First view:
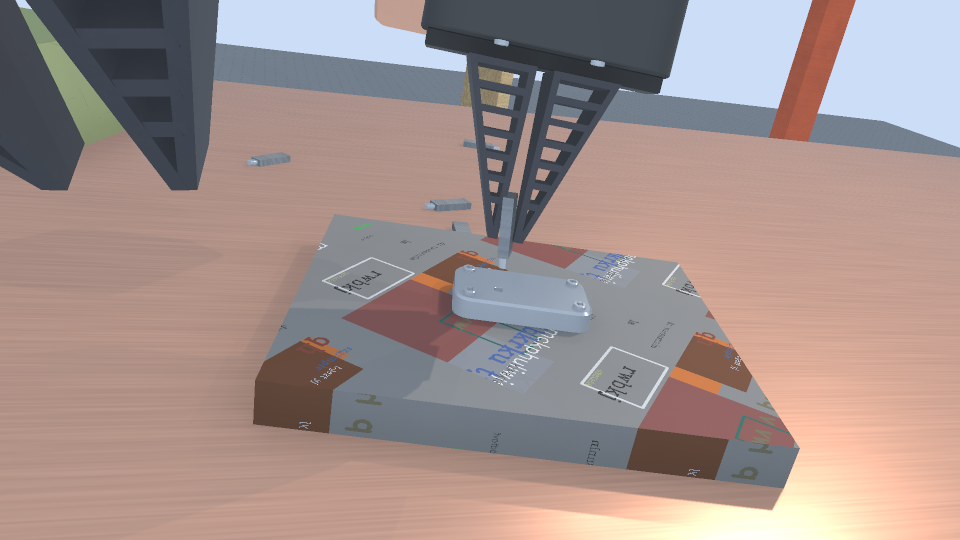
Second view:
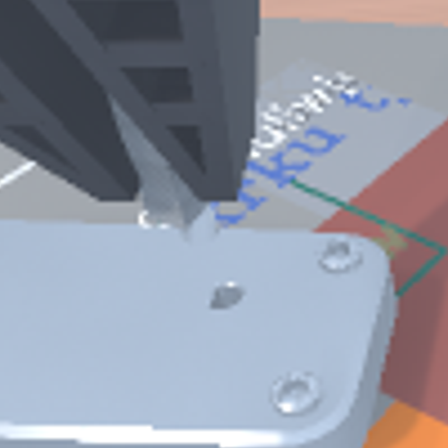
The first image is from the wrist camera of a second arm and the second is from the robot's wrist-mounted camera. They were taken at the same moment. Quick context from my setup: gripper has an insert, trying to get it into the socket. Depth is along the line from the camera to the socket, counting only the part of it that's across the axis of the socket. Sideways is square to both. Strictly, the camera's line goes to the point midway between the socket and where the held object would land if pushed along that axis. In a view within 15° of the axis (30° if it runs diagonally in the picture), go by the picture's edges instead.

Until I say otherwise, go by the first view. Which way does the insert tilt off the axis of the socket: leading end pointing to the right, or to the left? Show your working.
Leading end at (503, 267)
20 mm back along its center line: (508, 217)
If it were straight, that would be at (512, 218)
The difference has a component of 4.0 px to the left
At about 2.67 px/mm, that's 4.0 / 2.67 = 1.5 mm
Its top leans asin(1.5 / 20) = 4° that way, so its leading end points to the right
Final answer: Right

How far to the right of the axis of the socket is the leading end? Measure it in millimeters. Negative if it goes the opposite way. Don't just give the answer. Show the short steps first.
Leading end at (503, 267), socket at (499, 289)
Gap along the axis ≈ 9.5 mm
Pushed straight in, it lands at (499, 289)
Its miss has a component of 0.1 px to the right
Scale that way ≈ 2.57 px/mm
Offset = 0.1 / 2.57 = 0.0 mm
Final answer: 0.0

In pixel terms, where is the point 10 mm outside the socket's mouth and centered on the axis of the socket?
(503, 266)

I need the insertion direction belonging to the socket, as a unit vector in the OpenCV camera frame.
[-0.15, 0.91, 0.40]

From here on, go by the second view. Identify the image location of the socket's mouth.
(223, 295)

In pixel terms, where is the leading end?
(200, 233)

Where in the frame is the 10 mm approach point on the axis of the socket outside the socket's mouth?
(199, 230)

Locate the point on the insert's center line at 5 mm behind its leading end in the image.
(190, 199)

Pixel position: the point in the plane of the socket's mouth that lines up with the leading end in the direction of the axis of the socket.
(222, 296)
